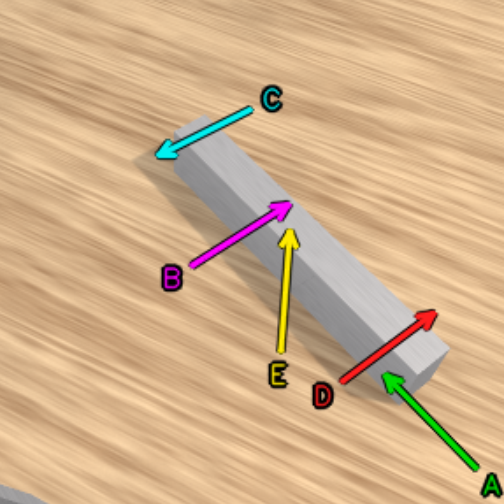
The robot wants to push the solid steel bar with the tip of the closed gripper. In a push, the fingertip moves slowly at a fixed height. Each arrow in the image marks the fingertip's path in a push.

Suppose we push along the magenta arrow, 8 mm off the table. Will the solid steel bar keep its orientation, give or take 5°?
No
